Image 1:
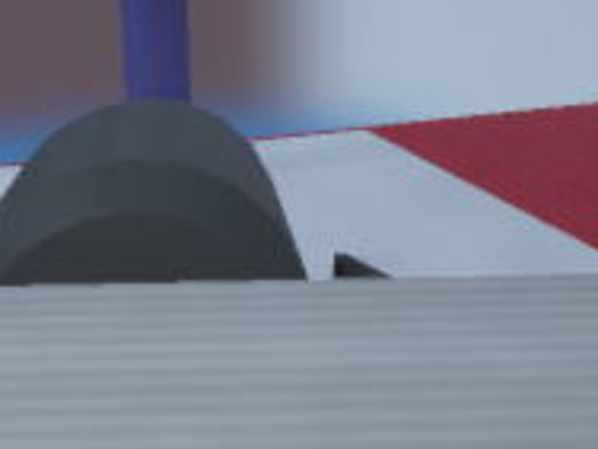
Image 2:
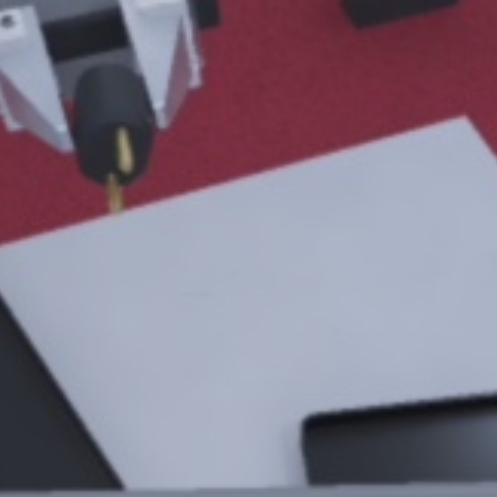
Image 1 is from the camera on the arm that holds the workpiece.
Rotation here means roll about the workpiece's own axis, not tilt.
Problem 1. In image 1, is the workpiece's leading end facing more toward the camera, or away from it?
away
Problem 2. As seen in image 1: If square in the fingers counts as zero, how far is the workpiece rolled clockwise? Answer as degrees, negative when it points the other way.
-22
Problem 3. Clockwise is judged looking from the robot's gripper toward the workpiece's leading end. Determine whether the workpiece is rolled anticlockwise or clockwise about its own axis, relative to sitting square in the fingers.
anticlockwise
